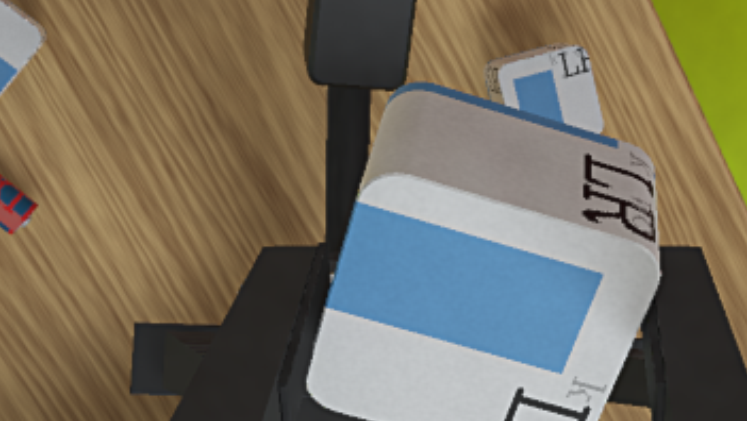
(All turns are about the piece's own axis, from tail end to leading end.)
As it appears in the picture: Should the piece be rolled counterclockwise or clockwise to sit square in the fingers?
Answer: counterclockwise

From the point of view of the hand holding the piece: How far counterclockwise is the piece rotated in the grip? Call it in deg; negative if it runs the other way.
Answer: -18
